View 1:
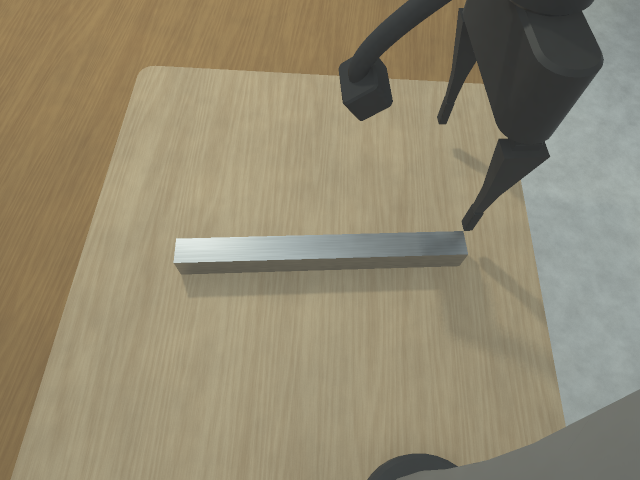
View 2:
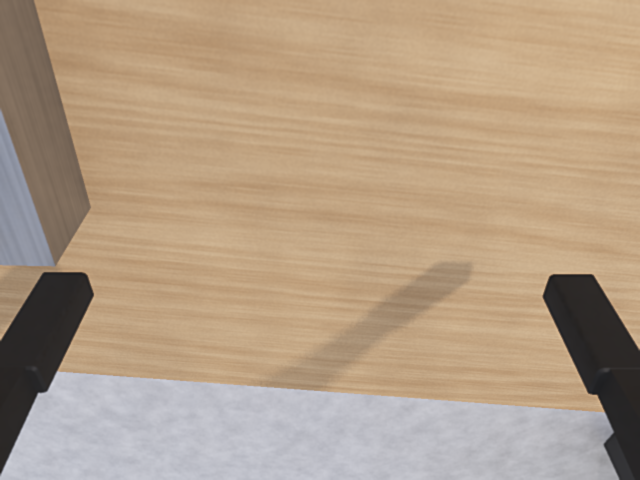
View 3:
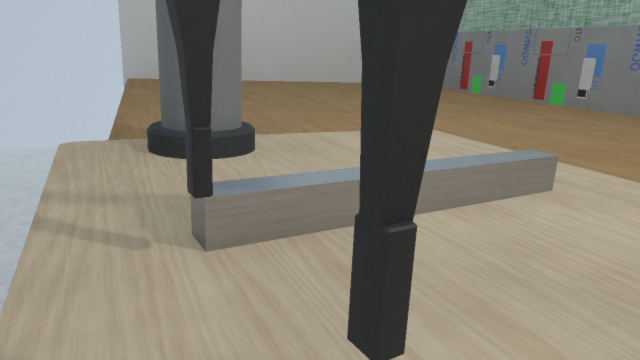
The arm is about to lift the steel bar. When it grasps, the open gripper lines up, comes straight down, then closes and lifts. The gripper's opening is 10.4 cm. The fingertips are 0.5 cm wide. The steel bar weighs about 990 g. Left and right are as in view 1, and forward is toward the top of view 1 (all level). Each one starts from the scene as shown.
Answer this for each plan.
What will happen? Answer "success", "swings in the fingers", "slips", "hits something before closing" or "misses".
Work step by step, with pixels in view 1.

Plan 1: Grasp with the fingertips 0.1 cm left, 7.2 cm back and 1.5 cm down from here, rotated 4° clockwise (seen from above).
Open fingertips: [467, 307] and [451, 197]
Their height above the table: 1.3 cm
Way in: clear.
The fingers overlap it by 1.2 cm from their tips.
Width at the pads: 2.1 cm
Once gripped, the pads press on it head-on.
Weight: about 990 g
Center of mass: [321, 252], 11.8 cm horizontally from the middle of where it's gripped
That's more twist than the pads can resist.
Answer: swings in the fingers

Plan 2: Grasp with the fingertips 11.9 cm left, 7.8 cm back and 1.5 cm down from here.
Open fingertips: [316, 201] and [324, 313]
Their height above the table: 1.2 cm
Way in: clear.
The fingers overlap it by 1.2 cm from their tips.
Width at the pads: 2.1 cm
Once gripped, the pads press on it head-on.
Weight: about 990 g
Center of mass: [321, 252], 0.1 cm horizontally from the middle of where it's gripped
The pads can hold that.
Answer: success
